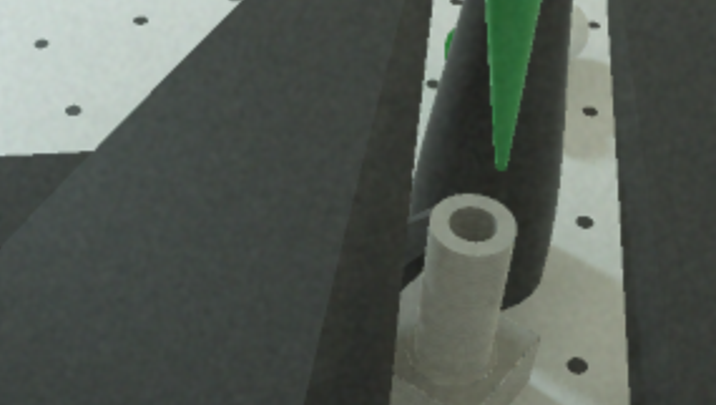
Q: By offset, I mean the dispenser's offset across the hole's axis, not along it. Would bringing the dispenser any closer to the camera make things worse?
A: Yes
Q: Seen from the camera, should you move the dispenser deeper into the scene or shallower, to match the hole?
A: Deeper
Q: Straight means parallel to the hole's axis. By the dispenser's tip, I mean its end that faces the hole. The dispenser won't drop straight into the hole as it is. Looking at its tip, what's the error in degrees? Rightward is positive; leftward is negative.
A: +4°
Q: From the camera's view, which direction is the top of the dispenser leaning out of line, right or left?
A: Left
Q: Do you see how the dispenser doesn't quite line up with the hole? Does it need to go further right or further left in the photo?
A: It needs to go further left.
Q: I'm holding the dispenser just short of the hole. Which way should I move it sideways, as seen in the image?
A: Left.
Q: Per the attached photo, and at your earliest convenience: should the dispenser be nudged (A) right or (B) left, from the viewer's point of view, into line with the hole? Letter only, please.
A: B
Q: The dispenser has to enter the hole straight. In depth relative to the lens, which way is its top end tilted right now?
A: Toward the lens
